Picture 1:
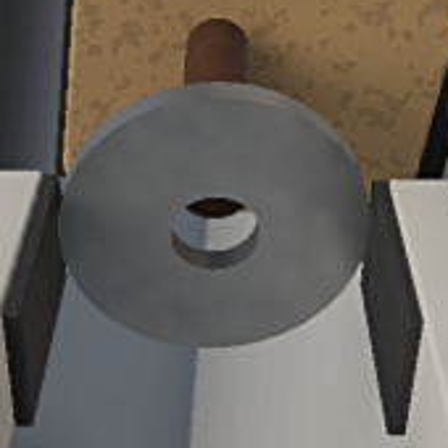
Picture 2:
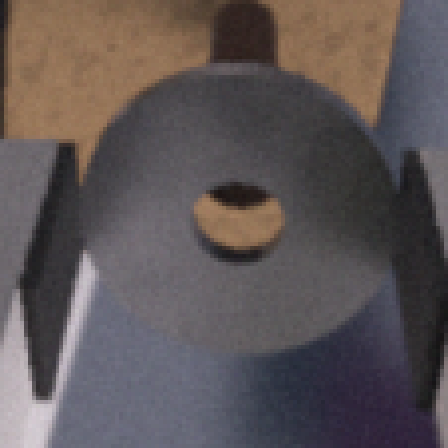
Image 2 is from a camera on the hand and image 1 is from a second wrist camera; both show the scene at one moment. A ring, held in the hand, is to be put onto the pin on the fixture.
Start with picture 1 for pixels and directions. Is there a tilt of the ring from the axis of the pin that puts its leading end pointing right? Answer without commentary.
No

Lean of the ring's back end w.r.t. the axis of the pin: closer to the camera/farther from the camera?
Farther

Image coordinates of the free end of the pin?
(214, 185)

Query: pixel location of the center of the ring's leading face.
(213, 215)

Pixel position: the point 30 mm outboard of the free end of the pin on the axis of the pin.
(211, 295)

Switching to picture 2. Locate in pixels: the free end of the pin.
(241, 174)

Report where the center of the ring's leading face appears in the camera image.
(240, 208)

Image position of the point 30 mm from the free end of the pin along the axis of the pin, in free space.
(238, 293)

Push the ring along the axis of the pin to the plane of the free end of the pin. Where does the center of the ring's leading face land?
(240, 174)

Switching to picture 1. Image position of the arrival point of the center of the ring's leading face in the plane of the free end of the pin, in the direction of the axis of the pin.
(214, 184)

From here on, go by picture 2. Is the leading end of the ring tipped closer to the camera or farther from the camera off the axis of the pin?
Farther
